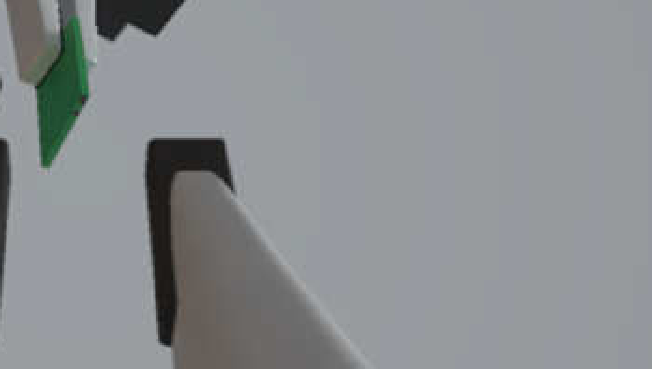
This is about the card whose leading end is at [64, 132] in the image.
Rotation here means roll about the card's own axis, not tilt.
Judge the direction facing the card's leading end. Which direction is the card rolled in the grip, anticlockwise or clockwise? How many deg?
Anticlockwise, 7.9°

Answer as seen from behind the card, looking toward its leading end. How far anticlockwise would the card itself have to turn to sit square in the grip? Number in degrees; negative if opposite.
7.9

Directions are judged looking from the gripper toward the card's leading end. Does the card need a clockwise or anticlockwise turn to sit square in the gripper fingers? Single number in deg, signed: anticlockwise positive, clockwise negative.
7.9

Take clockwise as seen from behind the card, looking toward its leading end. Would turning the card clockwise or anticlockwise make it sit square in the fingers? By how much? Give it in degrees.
Anticlockwise, 7.9°
